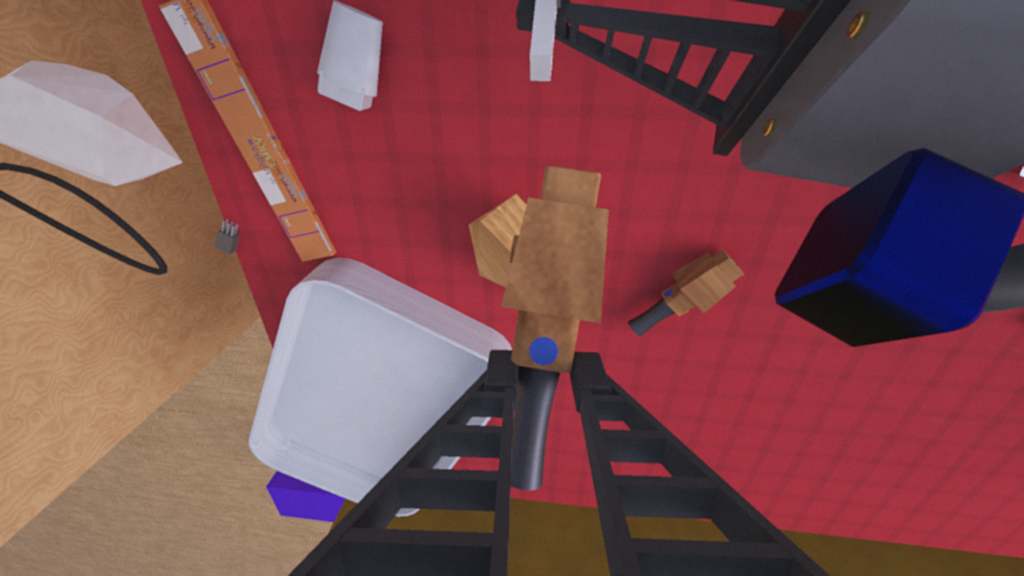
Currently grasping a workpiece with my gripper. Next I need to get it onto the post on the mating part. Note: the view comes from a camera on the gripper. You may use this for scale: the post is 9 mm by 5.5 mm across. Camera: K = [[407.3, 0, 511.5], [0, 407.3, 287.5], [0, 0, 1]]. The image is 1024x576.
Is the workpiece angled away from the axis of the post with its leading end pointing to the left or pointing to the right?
right
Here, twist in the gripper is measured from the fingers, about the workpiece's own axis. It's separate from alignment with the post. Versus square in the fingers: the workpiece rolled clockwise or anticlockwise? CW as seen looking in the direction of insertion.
anticlockwise
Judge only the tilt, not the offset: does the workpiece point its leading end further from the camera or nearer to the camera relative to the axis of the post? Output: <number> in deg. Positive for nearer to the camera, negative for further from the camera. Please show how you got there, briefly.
If it were straight, the workpiece would be seen about 60° from end-on
It's seen about 78° from end-on
Its back end leans 78 - 60 = 18° further from the camera, so its leading end points nearer to the camera
Answer: 18
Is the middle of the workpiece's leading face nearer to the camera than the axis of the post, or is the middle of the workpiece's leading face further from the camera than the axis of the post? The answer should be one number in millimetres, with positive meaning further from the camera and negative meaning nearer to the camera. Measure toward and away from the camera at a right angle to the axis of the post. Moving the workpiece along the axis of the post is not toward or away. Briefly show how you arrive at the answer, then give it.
Leading end at (570, 176), post at (540, 68)
Gap along the axis ≈ 32.0 mm
Pushed straight on, it lands at (578, 69)
Its miss has a component of 1.0 px nearer to the camera
Scale that way ≈ 2.91 px/mm
Offset = 1.0 / 2.91 = 0.3 mm
Answer: -0.3
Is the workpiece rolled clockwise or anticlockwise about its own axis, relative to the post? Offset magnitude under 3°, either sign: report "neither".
neither
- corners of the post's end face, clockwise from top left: (530, 54), (551, 55), (550, 81), (530, 80)
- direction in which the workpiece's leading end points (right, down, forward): [0.15, -0.99, -0.07]
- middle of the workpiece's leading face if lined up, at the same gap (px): (530, 174)
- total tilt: 19°
